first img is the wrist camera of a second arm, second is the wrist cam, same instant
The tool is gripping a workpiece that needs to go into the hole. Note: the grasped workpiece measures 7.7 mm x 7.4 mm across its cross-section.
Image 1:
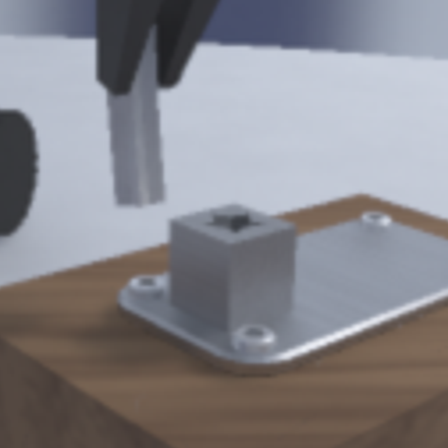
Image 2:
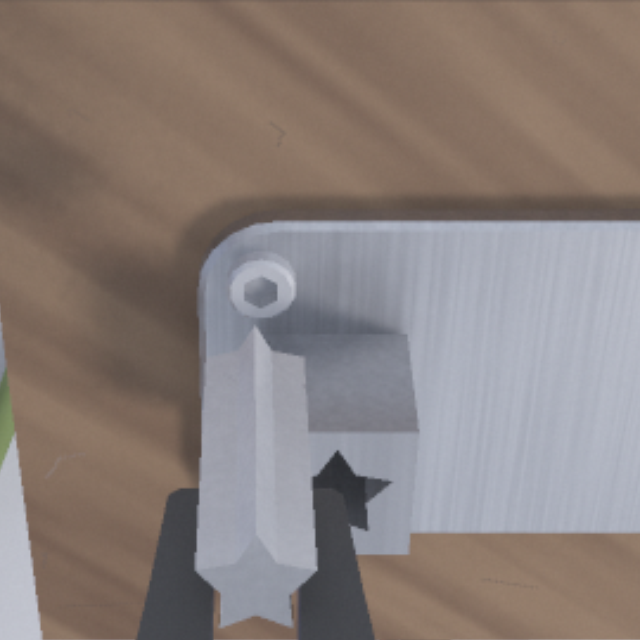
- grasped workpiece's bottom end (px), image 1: (140, 203)
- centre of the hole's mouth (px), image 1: (233, 222)
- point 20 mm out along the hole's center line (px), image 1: (238, 90)
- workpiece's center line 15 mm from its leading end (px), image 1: (133, 106)
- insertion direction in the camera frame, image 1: [-0.09, 0.95, 0.31]
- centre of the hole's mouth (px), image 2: (335, 495)
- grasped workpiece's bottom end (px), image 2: (254, 371)
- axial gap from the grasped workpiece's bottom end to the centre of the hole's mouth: 1 mm
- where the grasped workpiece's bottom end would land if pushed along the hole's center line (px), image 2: (254, 365)
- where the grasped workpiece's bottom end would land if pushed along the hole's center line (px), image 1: (140, 208)

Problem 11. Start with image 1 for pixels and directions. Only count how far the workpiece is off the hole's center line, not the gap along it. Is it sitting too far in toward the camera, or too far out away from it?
Too far out away from it

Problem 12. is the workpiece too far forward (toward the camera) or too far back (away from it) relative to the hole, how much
too far back, 6 mm

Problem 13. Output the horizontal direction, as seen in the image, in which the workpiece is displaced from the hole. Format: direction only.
left

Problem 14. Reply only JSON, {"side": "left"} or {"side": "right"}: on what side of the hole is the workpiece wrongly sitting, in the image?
{"side": "left"}

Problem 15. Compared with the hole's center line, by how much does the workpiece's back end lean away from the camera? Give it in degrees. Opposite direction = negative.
+7

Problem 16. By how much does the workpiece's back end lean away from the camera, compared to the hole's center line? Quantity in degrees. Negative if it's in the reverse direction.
+7

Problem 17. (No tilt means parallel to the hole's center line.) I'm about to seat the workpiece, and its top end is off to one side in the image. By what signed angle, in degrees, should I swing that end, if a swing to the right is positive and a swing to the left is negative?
6°

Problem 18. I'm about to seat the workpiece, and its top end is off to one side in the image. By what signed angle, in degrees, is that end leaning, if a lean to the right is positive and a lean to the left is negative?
-6°

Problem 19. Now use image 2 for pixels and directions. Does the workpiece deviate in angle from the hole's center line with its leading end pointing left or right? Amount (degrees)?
0 degrees

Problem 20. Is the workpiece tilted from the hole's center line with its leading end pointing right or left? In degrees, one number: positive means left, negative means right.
0
